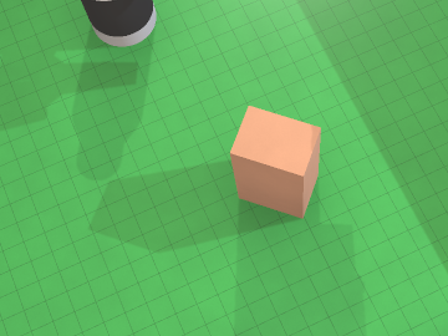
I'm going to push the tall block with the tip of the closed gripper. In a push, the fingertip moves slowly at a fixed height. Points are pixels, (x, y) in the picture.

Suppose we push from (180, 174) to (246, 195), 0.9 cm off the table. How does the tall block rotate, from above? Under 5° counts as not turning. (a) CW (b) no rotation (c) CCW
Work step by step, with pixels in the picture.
In the picture, it goes mostly right.
The center of mass is at (277, 165). Projected to the push's height, it's at (278, 182).
The push's line passes below the center of mass.
Pushing right, below the center of mass, turns it counterclockwise.
Answer: c
